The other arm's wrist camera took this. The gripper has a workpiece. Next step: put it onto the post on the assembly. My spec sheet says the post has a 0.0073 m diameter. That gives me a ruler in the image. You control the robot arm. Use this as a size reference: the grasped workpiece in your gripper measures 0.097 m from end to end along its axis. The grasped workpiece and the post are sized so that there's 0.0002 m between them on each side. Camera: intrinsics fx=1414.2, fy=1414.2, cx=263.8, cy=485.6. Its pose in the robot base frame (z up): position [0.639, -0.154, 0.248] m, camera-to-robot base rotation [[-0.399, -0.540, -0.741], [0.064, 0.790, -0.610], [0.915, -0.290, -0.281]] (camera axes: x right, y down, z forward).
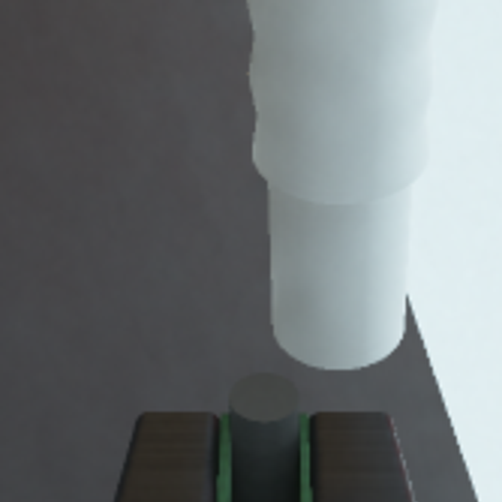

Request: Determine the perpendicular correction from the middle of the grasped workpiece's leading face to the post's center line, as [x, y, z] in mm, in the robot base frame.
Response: [2.7, -1.9, -6.5]

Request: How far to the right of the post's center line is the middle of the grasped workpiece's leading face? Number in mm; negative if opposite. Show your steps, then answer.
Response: Leading end at (338, 326), post at (264, 396)
Gap along the axis ≈ 10.7 mm
Pushed straight on, it lands at (334, 406)
Its miss has a component of 70.4 px to the right
Scale that way ≈ 9.78 px/mm
Offset = 70.4 / 9.78 = 7.2 mm
Final answer: +7.2

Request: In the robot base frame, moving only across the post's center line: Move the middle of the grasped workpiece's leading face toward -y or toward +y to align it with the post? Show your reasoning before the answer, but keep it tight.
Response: Move to the right ≈ -7.2 mm, along [-0.39, 0.10, 0.91]
Move further from the camera ≈ 1.2 mm, along [-0.12, -0.99, 0.05]
y: -7.2 × 0.1 + 1.2 × -0.99 = -1.9 mm
Final answer: -y

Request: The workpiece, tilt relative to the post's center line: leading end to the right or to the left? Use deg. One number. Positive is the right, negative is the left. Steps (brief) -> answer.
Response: Leading end at (338, 326)
30 mm back along its center line: (342, 49)
If it were straight, that would be at (352, 43)
The difference has a component of 10.5 px to the left
At about 12.41 px/mm, that's 10.5 / 12.41 = 0.8 mm
Its rear end leans asin(0.8 / 30) = 2° that way, so its leading end points to the right
Final answer: +2

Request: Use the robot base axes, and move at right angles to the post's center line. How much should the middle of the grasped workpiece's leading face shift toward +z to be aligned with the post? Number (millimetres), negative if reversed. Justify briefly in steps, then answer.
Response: Move to the right ≈ -7.2 mm, along [-0.39, 0.10, 0.91]
Move further from the camera ≈ 1.2 mm, along [-0.12, -0.99, 0.05]
z: -7.2 × 0.91 + 1.2 × 0.05 = -6.5 mm
Final answer: -6.5

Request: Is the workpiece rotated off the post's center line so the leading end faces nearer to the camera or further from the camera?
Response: Further

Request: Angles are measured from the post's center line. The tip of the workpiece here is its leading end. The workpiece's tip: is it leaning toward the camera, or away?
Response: away

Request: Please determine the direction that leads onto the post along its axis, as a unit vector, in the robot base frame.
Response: [-0.91, 0.09, -0.40]

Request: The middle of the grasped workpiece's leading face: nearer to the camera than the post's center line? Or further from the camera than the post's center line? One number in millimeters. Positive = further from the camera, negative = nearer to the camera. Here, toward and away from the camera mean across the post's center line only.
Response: -1.2

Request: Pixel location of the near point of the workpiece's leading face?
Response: (338, 372)

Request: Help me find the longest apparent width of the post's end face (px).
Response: 70

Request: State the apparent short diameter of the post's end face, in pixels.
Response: 49

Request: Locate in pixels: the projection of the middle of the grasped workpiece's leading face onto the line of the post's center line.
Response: (264, 316)
